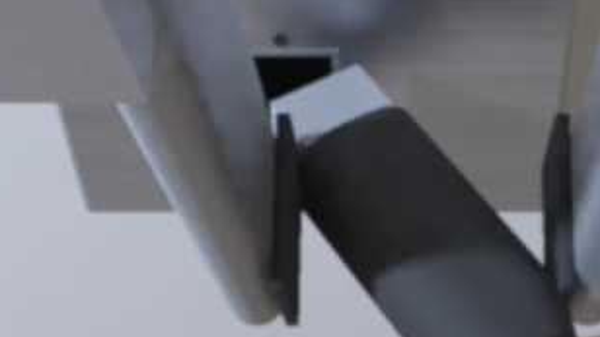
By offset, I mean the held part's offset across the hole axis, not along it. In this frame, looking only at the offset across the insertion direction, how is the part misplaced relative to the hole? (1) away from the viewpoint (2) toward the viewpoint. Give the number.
2

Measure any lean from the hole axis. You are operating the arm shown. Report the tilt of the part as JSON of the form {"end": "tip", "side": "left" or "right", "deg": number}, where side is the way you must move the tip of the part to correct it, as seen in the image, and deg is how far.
{"end": "tip", "side": "right", "deg": 33}

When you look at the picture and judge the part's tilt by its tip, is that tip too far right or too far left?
The tip is too far left.

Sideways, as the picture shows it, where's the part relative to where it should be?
Too far right

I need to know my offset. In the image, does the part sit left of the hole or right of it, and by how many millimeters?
Right of it, 4 mm

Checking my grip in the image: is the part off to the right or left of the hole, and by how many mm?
Right, 4 mm
